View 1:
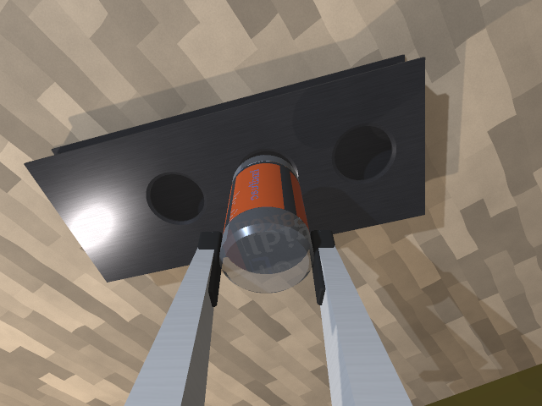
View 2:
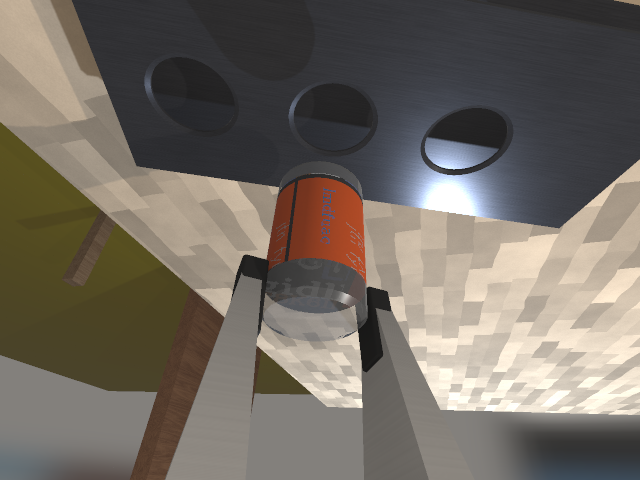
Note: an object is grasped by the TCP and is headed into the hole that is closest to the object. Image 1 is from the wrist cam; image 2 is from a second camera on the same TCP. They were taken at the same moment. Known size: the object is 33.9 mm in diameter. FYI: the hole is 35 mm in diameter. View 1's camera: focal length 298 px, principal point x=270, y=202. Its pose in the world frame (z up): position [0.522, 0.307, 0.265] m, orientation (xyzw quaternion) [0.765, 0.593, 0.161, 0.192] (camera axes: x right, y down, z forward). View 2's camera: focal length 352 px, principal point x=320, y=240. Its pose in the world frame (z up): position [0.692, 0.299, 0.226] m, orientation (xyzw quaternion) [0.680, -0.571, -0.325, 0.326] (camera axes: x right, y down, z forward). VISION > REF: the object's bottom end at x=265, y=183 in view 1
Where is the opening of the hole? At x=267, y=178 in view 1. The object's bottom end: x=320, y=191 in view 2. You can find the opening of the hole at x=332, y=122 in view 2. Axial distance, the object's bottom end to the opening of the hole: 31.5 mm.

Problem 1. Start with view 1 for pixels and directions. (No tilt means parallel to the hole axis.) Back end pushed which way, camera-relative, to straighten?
Toward the camera.
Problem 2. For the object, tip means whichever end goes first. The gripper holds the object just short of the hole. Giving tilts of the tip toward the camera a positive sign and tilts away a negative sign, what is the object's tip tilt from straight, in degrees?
+4°
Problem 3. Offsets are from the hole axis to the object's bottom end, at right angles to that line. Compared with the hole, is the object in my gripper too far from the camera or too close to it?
It's too close to the camera.
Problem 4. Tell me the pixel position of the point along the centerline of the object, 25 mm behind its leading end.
x=266, y=211
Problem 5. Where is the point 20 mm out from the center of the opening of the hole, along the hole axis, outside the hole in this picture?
x=267, y=192
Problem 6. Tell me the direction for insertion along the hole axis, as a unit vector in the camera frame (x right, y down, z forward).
[-0.02, -0.48, 0.87]
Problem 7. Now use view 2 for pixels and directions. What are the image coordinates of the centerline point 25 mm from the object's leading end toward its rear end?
x=317, y=238
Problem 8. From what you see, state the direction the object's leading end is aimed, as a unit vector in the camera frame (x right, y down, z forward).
[0.04, -0.77, 0.63]
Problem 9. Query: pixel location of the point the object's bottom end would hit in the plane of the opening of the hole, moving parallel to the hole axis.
x=325, y=141
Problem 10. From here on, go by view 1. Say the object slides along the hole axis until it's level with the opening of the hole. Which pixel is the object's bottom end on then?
x=265, y=161
